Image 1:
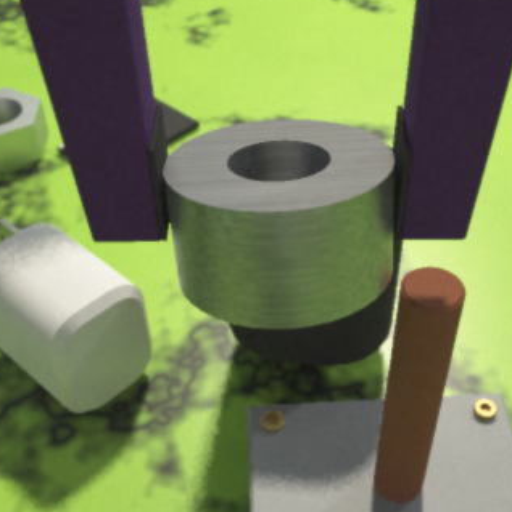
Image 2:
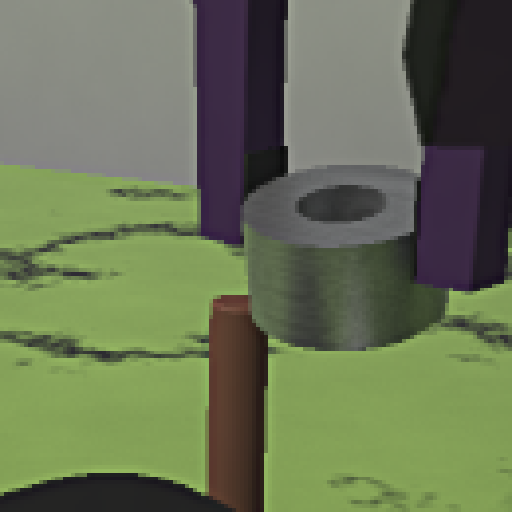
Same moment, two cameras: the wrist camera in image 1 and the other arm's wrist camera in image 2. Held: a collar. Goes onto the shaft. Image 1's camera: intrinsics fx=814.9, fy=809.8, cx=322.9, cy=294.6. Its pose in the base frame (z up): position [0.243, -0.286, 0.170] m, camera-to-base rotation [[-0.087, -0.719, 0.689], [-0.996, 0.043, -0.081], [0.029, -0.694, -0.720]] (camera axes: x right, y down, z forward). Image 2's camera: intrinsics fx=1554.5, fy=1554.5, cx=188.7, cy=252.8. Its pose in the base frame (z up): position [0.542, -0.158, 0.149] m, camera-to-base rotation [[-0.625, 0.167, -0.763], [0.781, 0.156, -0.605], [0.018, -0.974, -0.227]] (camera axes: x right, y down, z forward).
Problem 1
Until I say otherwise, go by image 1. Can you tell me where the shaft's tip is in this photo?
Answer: x=433, y=286
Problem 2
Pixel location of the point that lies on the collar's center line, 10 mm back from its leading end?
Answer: x=282, y=211
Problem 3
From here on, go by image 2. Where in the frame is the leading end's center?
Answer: x=348, y=303
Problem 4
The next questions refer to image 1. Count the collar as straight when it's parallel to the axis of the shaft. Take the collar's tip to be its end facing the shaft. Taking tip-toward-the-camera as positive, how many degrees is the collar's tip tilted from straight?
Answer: 13.1 degrees
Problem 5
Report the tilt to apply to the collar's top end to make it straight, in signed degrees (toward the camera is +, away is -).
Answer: +13.1°
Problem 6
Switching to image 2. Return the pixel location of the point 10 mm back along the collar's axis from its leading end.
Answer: x=345, y=249
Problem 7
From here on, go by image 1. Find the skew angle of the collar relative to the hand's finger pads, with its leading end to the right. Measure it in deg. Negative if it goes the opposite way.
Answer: 2.7
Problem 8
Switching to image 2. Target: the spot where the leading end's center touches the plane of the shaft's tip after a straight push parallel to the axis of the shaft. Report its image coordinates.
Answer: x=347, y=327
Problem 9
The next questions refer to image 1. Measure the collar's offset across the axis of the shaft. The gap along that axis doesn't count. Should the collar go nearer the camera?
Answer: No
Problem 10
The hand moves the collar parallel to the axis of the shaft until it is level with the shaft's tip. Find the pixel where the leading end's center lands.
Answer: x=285, y=287
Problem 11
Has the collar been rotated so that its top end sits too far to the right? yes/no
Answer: no
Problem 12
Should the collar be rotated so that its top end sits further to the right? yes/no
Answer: yes
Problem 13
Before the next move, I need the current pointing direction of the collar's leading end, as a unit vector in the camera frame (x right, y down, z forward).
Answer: [0.03, 0.84, 0.54]
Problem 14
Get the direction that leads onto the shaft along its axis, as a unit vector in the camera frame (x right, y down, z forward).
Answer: [-0.03, 0.69, 0.72]
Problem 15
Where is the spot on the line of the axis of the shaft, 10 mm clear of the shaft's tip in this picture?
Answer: x=442, y=239
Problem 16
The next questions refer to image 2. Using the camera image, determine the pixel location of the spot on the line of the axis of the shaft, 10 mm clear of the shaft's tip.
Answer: x=241, y=245
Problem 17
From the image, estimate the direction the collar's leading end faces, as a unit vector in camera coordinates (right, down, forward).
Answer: [0.10, 0.90, 0.42]
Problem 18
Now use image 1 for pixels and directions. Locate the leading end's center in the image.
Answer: x=285, y=269
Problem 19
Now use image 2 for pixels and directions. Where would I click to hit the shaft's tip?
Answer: x=239, y=301
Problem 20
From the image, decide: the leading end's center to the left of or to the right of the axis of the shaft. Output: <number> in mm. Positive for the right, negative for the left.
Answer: 18.4
